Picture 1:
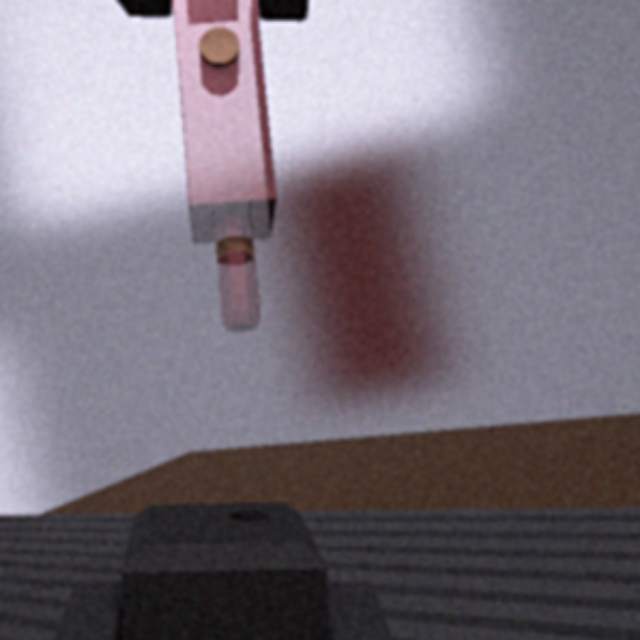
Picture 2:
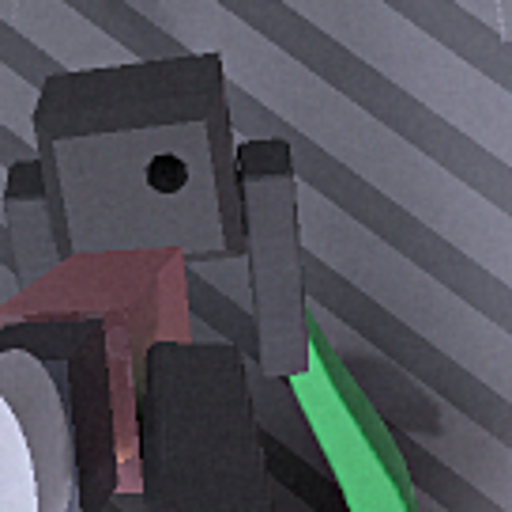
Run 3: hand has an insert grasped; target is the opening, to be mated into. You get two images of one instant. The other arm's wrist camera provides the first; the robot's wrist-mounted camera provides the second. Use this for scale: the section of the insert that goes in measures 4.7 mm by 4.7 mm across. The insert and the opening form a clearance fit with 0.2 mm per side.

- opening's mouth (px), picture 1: (248, 515)
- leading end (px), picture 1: (241, 327)
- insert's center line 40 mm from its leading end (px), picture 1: (216, 37)
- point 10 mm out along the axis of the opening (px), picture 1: (248, 441)
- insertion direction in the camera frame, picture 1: [0.01, 0.99, 0.13]
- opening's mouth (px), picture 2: (166, 173)
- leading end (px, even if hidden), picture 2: (154, 292)
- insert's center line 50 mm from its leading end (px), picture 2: (51, 416)
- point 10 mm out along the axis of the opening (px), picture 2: (164, 206)
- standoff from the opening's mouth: 25.0 mm
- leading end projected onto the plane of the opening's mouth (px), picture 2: (161, 198)
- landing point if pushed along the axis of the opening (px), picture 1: (242, 522)
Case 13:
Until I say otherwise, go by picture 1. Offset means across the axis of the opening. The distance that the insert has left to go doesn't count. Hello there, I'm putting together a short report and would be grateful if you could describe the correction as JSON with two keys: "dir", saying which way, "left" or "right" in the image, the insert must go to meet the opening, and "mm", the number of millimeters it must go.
{"dir": "right", "mm": 0.9}
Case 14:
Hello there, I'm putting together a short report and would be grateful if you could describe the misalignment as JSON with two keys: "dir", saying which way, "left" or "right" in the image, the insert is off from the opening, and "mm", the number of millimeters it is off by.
{"dir": "left", "mm": 0.9}
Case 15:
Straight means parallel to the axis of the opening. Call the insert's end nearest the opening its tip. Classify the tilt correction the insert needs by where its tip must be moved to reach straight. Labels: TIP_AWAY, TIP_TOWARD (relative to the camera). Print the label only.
TIP_AWAY
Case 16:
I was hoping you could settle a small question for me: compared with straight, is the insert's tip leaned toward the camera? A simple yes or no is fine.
Yes
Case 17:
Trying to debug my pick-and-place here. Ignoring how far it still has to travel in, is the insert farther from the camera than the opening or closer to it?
Closer
